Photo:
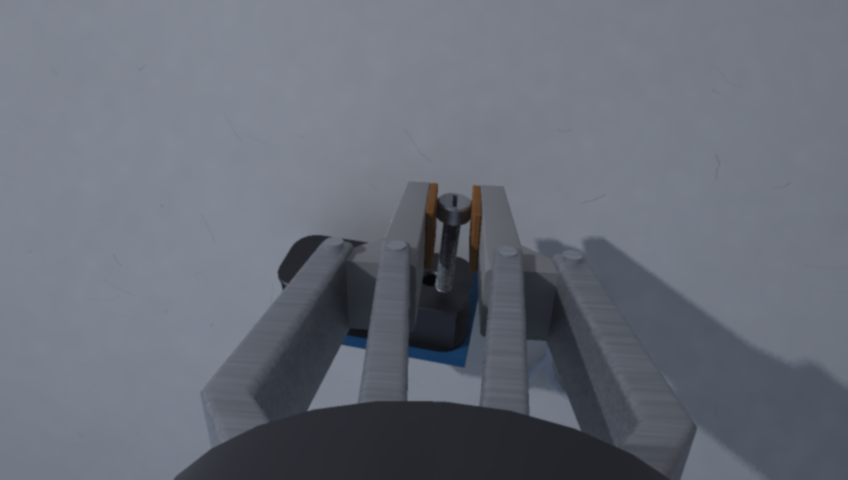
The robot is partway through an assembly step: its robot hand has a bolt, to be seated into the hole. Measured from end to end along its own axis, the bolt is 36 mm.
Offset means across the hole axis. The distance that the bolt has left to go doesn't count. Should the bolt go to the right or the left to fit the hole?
It should go to the left.
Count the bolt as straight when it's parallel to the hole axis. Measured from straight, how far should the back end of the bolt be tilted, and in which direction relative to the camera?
7°, toward the camera
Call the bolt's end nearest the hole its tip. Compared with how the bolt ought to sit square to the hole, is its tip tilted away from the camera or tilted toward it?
Toward it
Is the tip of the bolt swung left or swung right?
It's swung left.
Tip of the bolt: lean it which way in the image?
Right
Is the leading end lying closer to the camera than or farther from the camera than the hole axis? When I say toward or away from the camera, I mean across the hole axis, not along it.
closer
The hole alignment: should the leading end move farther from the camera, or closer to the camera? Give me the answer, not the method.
farther
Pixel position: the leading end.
(443, 287)
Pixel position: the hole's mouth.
(431, 278)
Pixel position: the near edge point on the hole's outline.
(430, 285)
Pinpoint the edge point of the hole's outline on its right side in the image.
(440, 278)
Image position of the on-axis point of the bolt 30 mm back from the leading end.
(453, 215)
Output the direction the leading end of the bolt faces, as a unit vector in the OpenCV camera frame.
[-0.08, 0.83, 0.55]
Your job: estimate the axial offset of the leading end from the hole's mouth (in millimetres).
3.1 mm
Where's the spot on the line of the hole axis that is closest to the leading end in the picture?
(431, 272)
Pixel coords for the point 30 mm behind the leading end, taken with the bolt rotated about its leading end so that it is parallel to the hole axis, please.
(446, 221)
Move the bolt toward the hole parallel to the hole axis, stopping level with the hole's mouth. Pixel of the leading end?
(443, 293)
